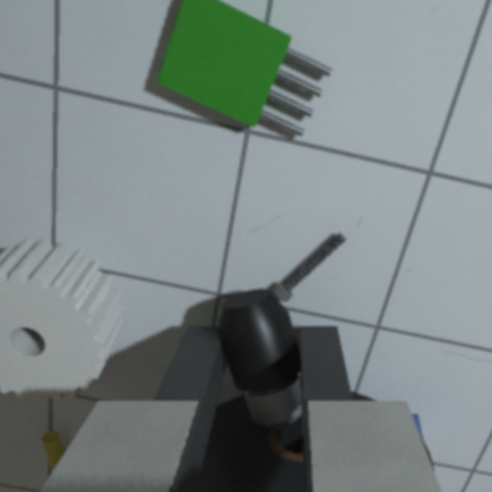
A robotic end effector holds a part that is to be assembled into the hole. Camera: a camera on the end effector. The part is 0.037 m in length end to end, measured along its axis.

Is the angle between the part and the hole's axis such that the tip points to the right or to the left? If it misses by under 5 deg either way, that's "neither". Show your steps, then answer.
Tip at (281, 416)
30 mm back along its center line: (253, 321)
If it were straight, that would be at (268, 327)
The difference has a component of 15.6 px to the left
At about 3.76 px/mm, that's 15.6 / 3.76 = 4.1 mm
Its back end leans asin(4.1 / 30) = 8° that way, so its tip points to the right
Final answer: right
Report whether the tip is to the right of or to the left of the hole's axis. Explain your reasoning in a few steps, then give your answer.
Tip at (281, 416), hole at (307, 434)
Gap along the axis ≈ 2.4 mm
Pushed straight in, it lands at (282, 422)
Its miss has a component of 22.7 px to the left
Scale that way ≈ 3.51 px/mm
Offset = 22.7 / 3.51 = 6.5 mm
Final answer: left
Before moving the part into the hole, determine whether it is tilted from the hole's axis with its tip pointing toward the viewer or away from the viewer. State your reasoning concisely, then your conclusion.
If it were straight, the part would be seen about 51° from end-on
It's seen about 62° from end-on
Its back end leans 62 - 51 = 11° away from the viewer, so its tip points toward the viewer
Final answer: toward
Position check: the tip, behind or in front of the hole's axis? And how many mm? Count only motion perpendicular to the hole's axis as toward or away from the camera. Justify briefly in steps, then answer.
Tip at (281, 416), hole at (307, 434)
Gap along the axis ≈ 2.4 mm
Pushed straight in, it lands at (282, 422)
Its miss has a component of 14.9 px away from the viewer
Scale that way ≈ 2.28 px/mm
Offset = 14.9 / 2.28 = 6.5 mm
Final answer: behind, 6.5 mm
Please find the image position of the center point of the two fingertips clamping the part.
(263, 345)
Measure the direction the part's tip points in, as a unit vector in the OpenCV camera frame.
[0.25, 0.90, 0.37]
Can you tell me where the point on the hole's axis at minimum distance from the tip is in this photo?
(306, 427)
